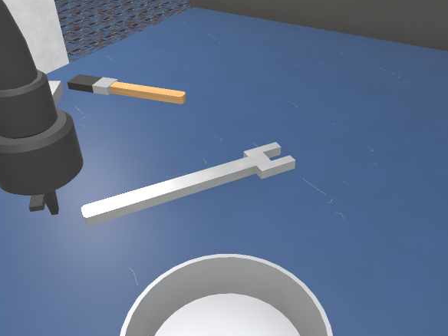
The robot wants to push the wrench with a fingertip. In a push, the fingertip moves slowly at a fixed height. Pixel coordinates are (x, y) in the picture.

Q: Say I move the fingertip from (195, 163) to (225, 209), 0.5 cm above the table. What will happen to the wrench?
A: It slides, and turns clockwise by about 25° (seen from above).
